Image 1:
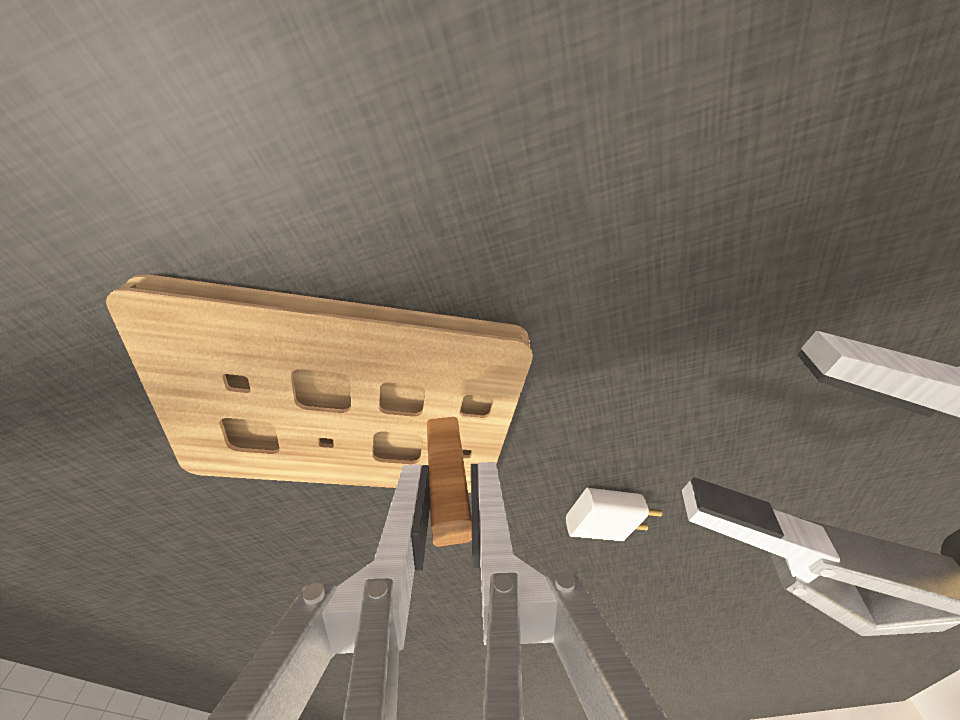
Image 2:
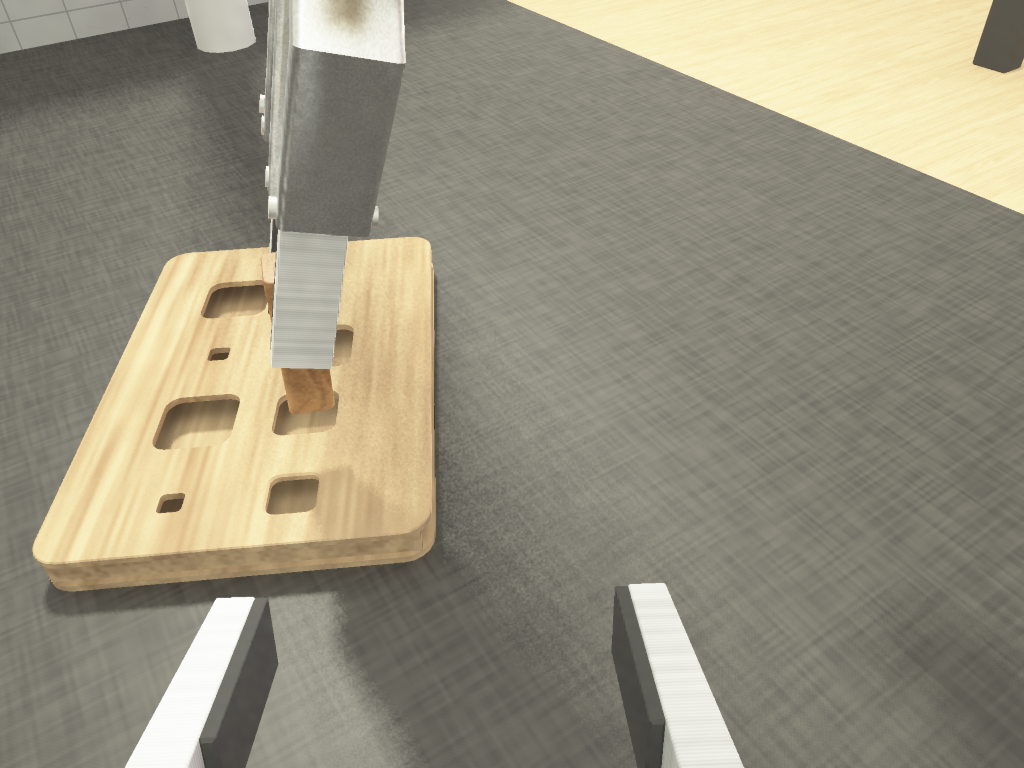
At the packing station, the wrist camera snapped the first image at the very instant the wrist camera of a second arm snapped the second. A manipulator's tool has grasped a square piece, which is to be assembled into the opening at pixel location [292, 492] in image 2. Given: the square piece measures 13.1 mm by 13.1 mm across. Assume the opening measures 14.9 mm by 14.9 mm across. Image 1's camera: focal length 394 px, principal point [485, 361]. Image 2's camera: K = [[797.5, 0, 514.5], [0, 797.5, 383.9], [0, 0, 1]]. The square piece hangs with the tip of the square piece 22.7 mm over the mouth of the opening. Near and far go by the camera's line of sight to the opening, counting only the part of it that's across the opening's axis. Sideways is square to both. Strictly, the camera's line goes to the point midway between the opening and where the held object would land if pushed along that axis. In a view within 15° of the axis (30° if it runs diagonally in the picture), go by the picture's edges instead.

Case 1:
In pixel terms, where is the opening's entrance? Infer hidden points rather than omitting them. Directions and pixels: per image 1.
[476, 407]
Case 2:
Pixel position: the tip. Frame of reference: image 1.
[442, 428]
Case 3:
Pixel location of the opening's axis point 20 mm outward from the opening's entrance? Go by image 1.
[478, 439]
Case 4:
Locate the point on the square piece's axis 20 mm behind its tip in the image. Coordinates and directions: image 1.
[446, 465]
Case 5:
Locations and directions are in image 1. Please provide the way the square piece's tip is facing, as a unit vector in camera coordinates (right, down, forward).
[-0.15, -0.57, 0.81]
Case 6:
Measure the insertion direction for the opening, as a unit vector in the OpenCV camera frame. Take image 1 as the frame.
[-0.05, -0.63, 0.78]
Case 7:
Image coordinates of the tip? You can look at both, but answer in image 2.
[310, 396]
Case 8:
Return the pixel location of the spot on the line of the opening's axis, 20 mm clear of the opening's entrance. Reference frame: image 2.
[276, 445]
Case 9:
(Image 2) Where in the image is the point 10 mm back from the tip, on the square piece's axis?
[306, 372]
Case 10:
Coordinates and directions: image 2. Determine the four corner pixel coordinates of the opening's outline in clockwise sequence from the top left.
[270, 476], [319, 472], [314, 509], [263, 514]
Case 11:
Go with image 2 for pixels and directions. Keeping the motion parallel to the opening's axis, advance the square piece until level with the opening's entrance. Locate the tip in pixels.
[325, 450]
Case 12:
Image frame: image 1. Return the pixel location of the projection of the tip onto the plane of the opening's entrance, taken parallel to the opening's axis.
[444, 391]
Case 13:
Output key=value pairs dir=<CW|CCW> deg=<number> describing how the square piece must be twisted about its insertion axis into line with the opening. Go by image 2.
dir=CW deg=10.8
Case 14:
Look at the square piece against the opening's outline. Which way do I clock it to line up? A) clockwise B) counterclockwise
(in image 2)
A
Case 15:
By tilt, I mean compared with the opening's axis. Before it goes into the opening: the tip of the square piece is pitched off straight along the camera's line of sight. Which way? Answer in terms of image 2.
Away from the lens
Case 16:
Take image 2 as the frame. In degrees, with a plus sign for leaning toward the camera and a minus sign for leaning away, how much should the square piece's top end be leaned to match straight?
-6.1°
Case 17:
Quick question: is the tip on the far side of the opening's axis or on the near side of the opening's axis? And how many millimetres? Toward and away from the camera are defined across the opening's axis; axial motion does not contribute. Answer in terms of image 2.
14 mm to the far side
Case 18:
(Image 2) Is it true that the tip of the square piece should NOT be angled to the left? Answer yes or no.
yes
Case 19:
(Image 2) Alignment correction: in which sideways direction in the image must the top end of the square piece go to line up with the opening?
Left
